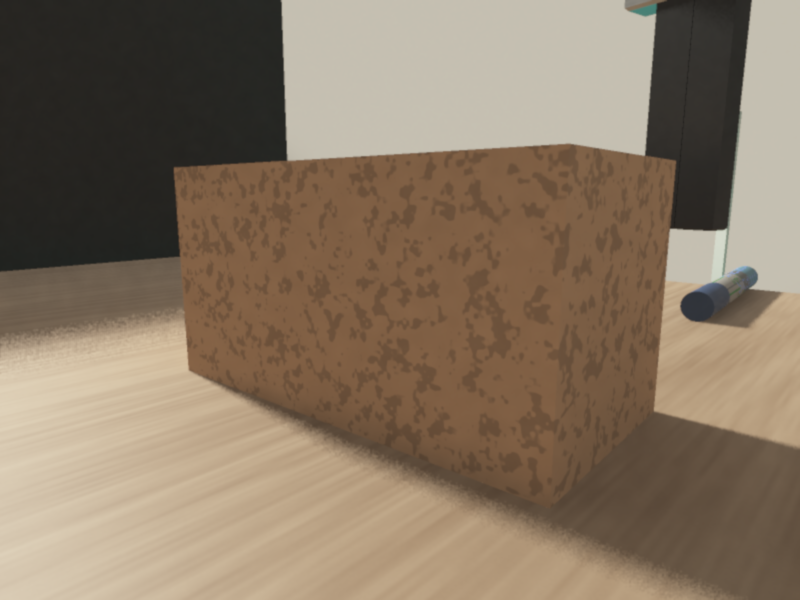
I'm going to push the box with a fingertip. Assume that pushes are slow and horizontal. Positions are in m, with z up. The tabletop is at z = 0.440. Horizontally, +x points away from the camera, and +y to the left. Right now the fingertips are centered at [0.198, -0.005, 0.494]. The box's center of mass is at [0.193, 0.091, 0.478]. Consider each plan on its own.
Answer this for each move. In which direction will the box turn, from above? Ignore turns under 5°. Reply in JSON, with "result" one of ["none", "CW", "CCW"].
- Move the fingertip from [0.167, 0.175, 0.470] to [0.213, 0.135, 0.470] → {"result": "CW"}
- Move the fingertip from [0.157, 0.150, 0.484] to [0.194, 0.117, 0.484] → {"result": "CW"}
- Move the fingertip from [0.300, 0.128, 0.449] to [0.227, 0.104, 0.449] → {"result": "CCW"}
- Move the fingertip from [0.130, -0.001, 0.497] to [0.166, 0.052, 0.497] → {"result": "none"}
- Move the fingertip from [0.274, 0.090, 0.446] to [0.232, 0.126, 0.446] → {"result": "CCW"}
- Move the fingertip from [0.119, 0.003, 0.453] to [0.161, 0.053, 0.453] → {"result": "none"}
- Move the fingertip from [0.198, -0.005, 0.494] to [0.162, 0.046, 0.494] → {"result": "CW"}
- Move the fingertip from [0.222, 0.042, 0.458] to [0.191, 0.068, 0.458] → {"result": "CW"}
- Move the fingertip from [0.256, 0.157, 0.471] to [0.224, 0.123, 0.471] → {"result": "none"}
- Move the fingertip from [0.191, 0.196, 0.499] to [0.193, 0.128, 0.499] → {"result": "CW"}
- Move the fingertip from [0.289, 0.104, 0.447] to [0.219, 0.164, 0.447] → {"result": "CCW"}
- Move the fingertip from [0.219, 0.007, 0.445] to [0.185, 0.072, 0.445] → {"result": "CW"}
